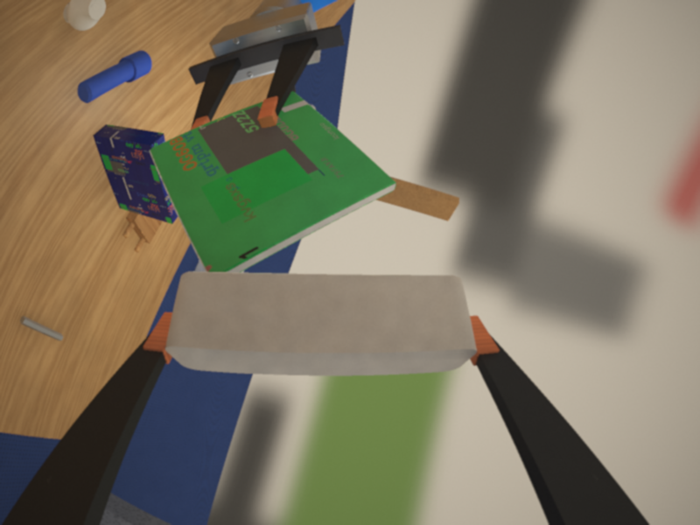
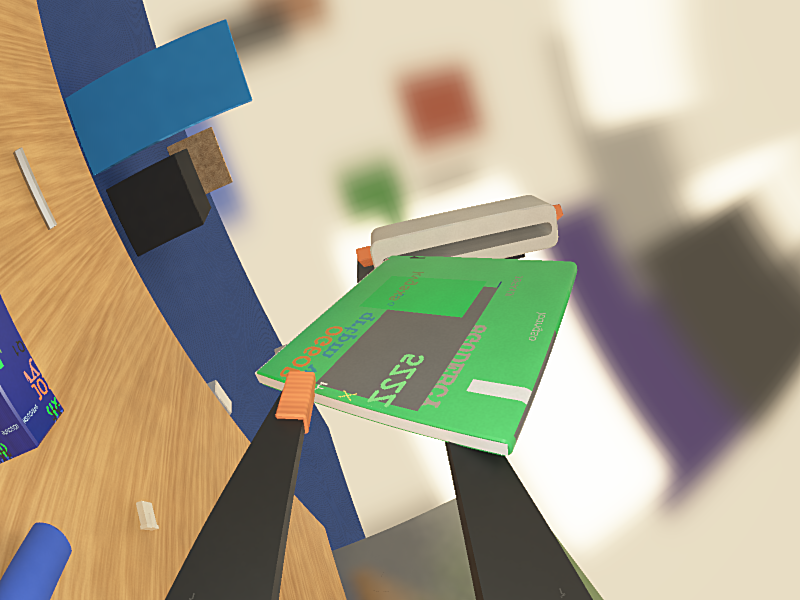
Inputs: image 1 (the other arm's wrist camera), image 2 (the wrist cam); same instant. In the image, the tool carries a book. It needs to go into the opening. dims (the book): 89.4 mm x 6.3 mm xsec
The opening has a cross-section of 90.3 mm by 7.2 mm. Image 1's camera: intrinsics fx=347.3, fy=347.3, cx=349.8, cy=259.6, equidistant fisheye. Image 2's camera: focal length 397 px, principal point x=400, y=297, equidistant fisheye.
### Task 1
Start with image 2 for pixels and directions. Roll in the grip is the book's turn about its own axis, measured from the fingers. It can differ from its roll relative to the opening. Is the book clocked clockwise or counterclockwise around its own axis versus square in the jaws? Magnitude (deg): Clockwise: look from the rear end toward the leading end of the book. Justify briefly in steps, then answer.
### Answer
Across its leading end, its midline runs from x=392, y=260 to x=573, y=268
Square in the fingers, that would run from x=389, y=235 to x=569, y=296
So it's rolled about 18° counterclockwise
Answer: Counterclockwise, 18°
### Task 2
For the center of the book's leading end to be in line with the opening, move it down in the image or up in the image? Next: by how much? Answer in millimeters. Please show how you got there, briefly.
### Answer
Leading end at x=474, y=263, opening at x=470, y=245
Gap along the axis ≈ 28.5 mm
Pushed straight in, it lands at x=461, y=244
Its miss has a component of 1.0 px up in the image
Scale that way ≈ 1.9 px/mm
Offset = 1.0 / 1.9 = 0.5 mm
Answer: Down, 0.5 mm
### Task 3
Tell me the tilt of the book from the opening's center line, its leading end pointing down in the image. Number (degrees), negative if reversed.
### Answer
-10
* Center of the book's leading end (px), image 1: x=312, y=228
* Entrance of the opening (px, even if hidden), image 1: x=322, y=289
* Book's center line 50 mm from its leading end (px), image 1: x=256, y=159
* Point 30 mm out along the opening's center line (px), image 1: x=323, y=223
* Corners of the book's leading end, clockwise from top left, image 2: x=391, y=256, x=573, y=262, x=573, y=274, x=393, y=265
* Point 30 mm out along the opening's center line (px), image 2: x=485, y=265
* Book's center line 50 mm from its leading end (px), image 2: x=422, y=328
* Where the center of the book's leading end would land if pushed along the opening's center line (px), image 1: x=310, y=291
